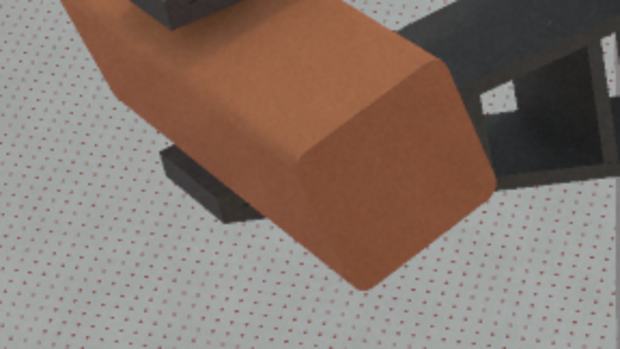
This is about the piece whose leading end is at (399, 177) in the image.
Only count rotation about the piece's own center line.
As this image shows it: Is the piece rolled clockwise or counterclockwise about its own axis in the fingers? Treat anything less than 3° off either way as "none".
Counterclockwise

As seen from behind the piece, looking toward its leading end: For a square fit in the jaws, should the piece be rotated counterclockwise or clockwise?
Counterclockwise
